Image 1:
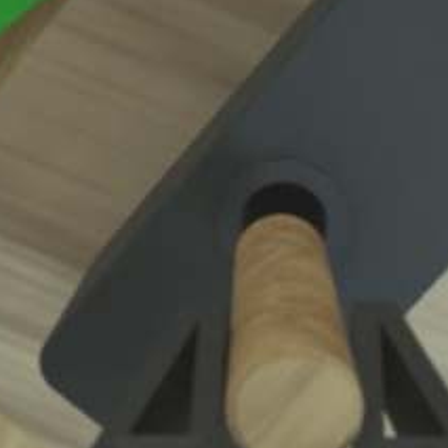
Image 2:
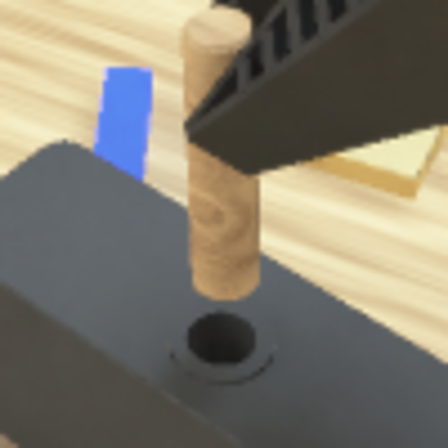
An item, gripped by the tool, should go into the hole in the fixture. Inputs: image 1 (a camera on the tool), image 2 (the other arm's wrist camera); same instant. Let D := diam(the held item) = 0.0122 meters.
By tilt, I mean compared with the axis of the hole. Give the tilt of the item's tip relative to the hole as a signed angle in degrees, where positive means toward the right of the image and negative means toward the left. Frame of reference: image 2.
+3°

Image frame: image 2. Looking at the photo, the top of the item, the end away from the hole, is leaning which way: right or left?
left

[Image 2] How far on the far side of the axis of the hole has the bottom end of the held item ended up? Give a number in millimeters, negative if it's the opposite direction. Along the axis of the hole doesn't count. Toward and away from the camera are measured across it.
-0.2

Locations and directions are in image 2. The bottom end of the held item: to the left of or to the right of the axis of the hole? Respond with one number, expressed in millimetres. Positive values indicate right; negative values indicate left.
0.3

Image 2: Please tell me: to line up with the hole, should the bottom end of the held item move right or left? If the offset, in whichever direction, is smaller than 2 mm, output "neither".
neither

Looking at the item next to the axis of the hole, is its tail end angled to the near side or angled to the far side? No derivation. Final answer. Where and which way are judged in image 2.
Far side

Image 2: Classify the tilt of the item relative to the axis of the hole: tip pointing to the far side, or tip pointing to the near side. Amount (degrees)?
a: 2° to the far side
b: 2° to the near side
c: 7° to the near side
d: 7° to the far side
b

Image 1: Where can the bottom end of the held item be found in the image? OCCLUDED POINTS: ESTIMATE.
[280, 257]

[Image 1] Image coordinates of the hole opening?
[283, 224]

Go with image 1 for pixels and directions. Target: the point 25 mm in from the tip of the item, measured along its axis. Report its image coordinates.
[285, 310]

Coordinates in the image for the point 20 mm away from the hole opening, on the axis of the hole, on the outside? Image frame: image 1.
[281, 264]

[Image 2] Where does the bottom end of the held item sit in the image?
[226, 279]

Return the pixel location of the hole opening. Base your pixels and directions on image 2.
[221, 338]

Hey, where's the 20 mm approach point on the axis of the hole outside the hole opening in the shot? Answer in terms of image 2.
[224, 262]

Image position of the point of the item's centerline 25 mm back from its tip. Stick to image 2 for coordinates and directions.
[223, 174]

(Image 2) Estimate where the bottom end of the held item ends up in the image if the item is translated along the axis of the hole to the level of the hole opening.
[223, 339]

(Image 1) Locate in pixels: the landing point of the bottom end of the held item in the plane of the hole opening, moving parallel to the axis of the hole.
[282, 226]
